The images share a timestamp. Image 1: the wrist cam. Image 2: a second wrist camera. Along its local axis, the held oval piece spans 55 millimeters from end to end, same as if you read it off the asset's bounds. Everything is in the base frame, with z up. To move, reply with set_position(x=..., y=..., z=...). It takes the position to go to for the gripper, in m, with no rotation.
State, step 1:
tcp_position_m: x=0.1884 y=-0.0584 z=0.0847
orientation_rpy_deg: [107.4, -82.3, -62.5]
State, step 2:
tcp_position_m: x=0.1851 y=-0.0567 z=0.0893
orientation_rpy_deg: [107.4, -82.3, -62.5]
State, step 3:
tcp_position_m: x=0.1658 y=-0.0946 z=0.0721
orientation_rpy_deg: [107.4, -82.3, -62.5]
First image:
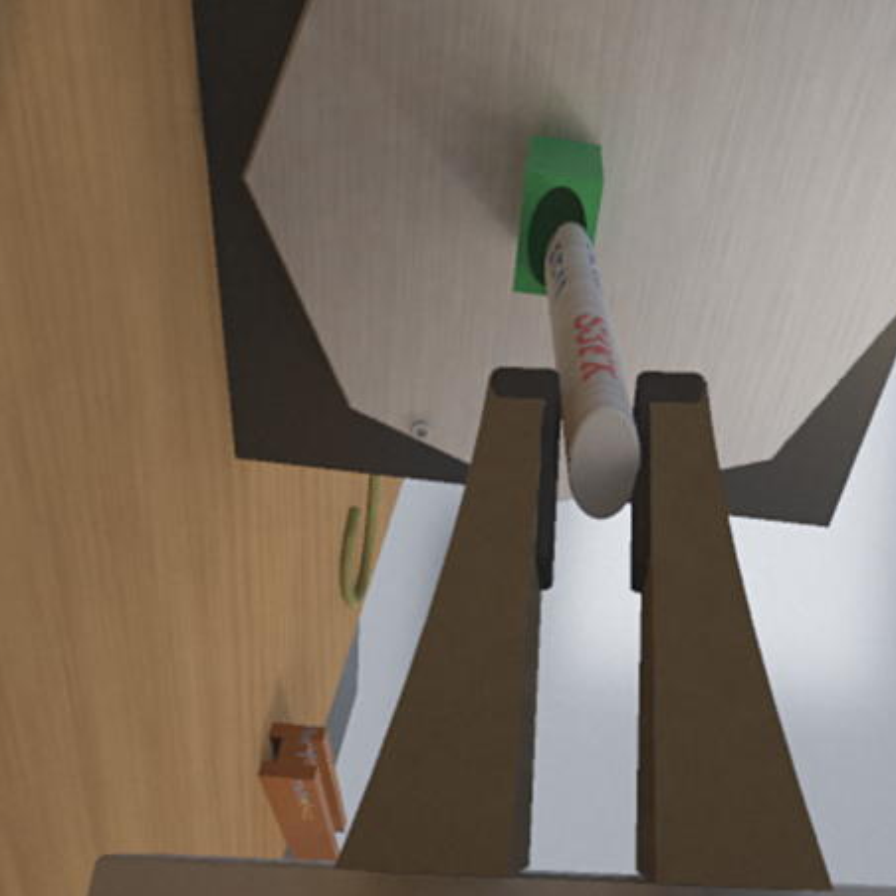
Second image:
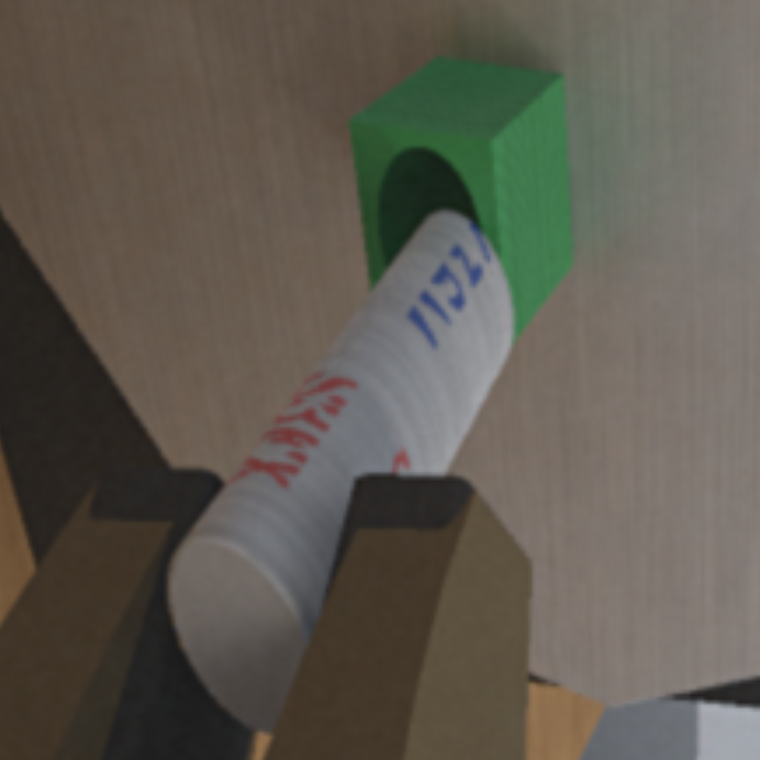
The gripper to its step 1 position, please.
set_position(x=0.1884, y=-0.0584, z=0.0847)
